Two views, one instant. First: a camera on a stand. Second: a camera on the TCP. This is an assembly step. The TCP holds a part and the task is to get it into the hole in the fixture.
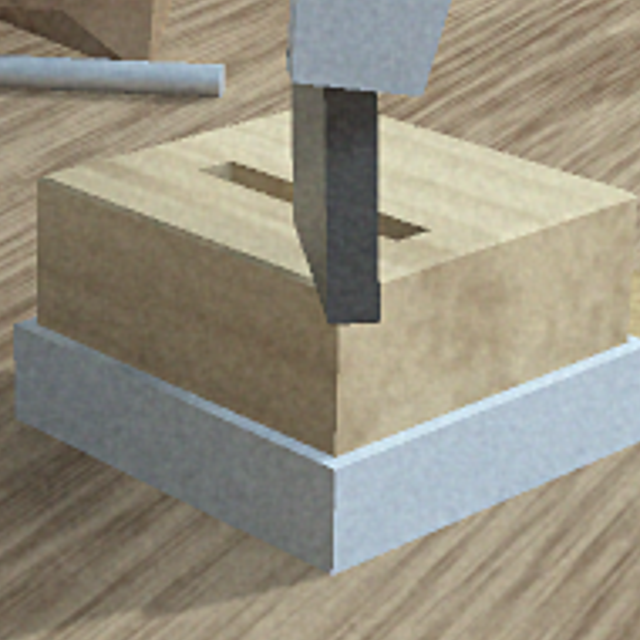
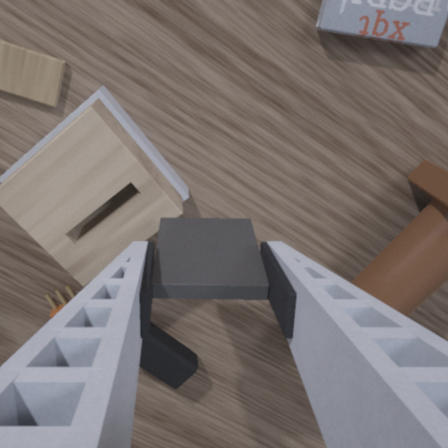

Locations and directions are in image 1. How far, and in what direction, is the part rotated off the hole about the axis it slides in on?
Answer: 38.7 degrees clockwise
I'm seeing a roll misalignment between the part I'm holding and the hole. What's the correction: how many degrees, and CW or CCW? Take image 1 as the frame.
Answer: 38.7° CCW
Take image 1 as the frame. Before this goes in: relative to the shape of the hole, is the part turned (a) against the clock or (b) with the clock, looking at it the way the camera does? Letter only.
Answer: b
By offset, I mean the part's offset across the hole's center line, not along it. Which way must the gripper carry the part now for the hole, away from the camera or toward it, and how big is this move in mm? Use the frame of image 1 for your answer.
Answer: Away from the camera, 34.8 mm.
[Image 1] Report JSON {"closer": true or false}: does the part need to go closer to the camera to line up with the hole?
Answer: {"closer": false}
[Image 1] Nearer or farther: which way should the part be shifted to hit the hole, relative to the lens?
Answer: Farther
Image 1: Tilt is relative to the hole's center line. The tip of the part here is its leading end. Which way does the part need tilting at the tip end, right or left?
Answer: Left
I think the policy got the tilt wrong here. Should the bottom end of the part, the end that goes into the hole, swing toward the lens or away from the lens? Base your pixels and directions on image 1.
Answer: away
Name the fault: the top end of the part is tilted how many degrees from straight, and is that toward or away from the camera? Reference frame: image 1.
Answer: 1.8 degrees away from the camera
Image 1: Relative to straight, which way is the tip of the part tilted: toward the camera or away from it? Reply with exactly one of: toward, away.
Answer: toward
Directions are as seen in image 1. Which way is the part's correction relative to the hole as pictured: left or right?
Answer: Left
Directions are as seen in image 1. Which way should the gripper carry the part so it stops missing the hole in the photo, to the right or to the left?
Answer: It should carry it to the left.
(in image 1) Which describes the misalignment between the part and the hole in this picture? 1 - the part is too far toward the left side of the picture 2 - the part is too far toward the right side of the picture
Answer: 2
